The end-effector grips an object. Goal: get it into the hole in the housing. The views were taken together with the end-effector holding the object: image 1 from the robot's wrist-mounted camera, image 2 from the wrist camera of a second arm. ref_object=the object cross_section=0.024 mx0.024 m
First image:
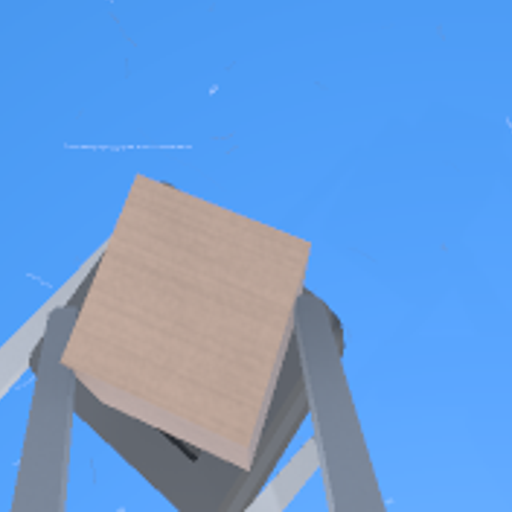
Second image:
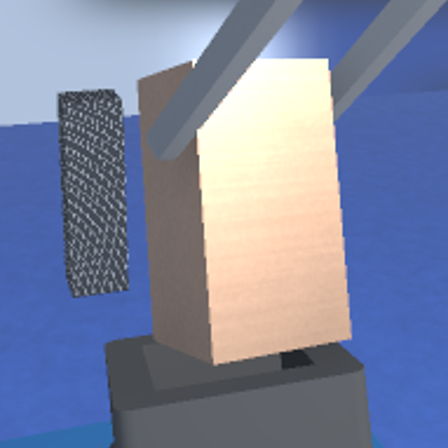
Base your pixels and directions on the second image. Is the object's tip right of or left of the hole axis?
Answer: right
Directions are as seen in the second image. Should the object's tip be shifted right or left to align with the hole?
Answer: left
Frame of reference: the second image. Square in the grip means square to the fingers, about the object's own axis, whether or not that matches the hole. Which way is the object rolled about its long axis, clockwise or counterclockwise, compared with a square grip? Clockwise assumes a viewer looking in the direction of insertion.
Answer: clockwise
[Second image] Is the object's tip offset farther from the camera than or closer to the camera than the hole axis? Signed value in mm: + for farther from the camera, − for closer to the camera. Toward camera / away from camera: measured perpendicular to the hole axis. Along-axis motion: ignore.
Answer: 1.2
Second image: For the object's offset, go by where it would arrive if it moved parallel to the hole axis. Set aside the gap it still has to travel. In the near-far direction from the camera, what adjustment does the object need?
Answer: Move it nearer the camera.
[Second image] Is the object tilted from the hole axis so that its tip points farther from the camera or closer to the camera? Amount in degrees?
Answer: closer, 5°
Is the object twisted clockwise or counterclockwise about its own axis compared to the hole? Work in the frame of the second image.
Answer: counterclockwise
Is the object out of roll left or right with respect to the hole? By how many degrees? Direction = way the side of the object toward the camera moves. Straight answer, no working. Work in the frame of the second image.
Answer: right, 16°
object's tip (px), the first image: (202, 354)
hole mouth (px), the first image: (179, 339)
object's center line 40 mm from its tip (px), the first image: (190, 307)
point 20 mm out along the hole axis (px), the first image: (160, 322)
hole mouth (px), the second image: (222, 354)
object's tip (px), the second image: (248, 339)
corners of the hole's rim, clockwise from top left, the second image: (141, 345), (277, 324), (315, 364), (155, 390)
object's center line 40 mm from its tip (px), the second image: (230, 95)
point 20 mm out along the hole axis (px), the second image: (210, 230)
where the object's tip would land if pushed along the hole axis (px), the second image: (249, 349)
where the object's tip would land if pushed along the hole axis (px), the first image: (203, 355)
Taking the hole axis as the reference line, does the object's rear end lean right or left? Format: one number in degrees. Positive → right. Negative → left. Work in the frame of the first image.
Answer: 5
